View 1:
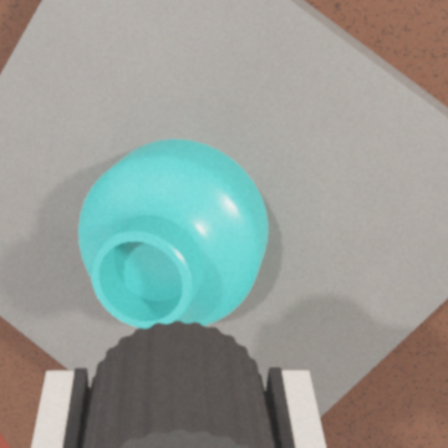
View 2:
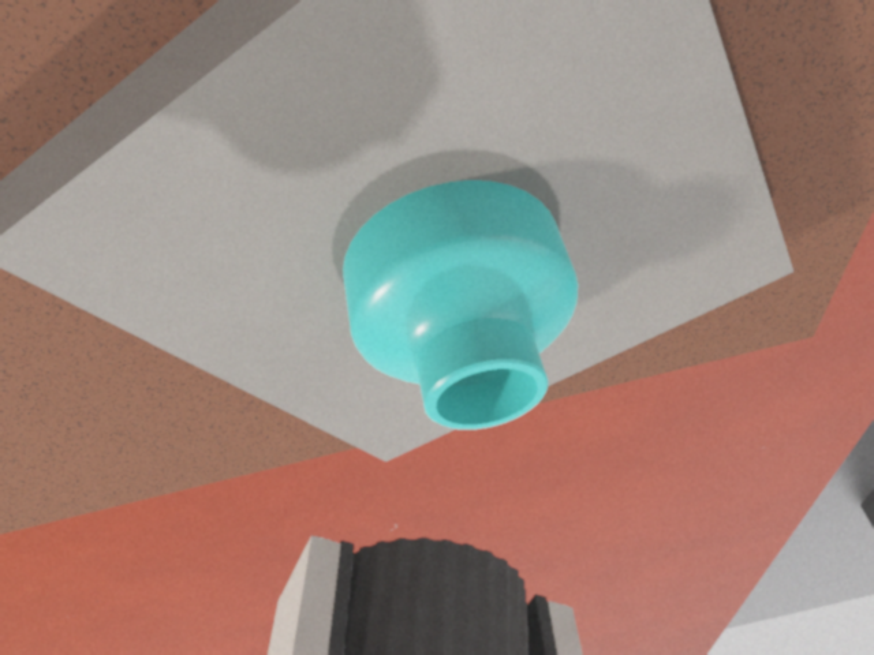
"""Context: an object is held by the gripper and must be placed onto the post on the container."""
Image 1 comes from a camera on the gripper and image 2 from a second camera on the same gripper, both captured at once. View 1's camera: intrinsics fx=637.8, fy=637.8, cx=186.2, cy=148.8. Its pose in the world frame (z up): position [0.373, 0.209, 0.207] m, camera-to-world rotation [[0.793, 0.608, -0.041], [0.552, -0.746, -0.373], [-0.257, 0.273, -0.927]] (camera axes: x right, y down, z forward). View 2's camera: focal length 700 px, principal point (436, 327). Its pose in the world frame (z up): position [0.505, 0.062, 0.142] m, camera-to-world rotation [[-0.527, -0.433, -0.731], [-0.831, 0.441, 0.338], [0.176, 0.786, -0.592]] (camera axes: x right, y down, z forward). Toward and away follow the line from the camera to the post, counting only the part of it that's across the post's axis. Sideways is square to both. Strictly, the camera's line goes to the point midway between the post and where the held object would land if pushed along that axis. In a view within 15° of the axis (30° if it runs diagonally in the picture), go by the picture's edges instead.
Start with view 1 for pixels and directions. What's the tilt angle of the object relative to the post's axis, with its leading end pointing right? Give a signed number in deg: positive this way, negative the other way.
-16

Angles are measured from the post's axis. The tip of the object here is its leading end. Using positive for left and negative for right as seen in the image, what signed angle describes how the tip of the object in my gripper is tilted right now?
16°

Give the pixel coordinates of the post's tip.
(140, 281)

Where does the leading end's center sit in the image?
(177, 393)

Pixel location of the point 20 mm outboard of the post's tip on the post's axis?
(112, 321)

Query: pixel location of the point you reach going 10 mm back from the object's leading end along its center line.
(178, 432)

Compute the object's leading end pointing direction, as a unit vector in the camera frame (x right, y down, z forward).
[-0.03, -0.34, 0.94]

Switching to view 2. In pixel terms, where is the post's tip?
(487, 398)

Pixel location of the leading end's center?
(430, 586)

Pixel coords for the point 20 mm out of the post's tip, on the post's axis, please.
(508, 479)

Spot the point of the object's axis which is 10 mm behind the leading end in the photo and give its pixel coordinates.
(425, 644)

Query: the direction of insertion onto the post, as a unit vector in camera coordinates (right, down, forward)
[-0.18, -0.79, 0.59]

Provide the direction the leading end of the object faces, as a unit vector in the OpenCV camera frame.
[0.07, -0.69, 0.72]

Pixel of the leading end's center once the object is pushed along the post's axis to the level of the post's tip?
(396, 391)

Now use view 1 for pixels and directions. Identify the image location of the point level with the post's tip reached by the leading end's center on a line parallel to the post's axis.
(220, 292)

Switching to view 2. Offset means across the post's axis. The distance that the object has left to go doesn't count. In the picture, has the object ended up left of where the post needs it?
Yes

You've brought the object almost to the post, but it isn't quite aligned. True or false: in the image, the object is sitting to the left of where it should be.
True
